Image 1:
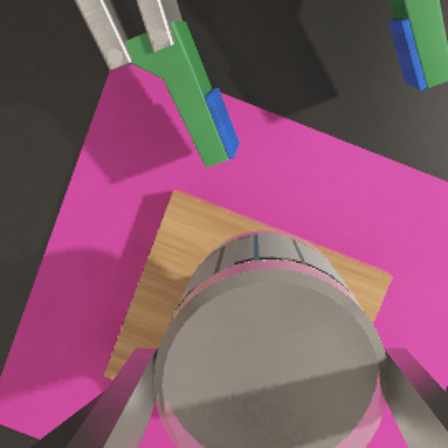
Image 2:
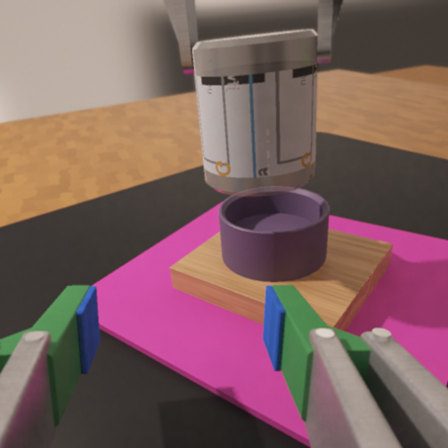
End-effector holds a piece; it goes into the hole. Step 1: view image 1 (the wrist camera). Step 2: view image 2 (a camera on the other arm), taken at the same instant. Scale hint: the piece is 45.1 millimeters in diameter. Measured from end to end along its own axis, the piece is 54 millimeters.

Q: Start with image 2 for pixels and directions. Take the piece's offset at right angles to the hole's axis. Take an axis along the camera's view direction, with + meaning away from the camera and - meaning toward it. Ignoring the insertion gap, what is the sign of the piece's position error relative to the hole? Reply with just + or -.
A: -

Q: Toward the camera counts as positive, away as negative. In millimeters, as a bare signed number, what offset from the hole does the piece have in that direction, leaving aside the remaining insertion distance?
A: 20.9

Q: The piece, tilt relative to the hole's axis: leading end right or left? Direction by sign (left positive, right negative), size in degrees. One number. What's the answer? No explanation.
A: -1

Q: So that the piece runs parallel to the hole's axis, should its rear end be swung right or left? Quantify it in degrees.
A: 1° right

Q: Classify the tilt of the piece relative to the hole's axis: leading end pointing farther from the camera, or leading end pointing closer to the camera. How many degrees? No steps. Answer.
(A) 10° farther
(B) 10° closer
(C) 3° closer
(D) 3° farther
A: C

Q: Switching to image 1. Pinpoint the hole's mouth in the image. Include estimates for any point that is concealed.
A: [257, 356]

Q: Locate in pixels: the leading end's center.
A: [264, 308]

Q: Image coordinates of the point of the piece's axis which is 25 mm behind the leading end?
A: [267, 337]

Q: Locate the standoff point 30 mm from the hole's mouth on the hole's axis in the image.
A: [256, 391]

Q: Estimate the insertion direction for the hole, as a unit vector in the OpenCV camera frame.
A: [0.02, -0.09, 1.00]

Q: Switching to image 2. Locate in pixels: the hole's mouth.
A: [272, 206]

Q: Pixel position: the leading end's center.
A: [259, 178]

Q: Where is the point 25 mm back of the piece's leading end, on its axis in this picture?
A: [256, 117]

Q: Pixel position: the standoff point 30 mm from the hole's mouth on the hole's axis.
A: [272, 146]

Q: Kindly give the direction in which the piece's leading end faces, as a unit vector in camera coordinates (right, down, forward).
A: [0.10, 0.88, 0.46]

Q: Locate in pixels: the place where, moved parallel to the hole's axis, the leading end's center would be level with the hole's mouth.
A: [260, 227]

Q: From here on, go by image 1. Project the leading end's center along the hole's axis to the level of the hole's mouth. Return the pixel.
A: [264, 291]
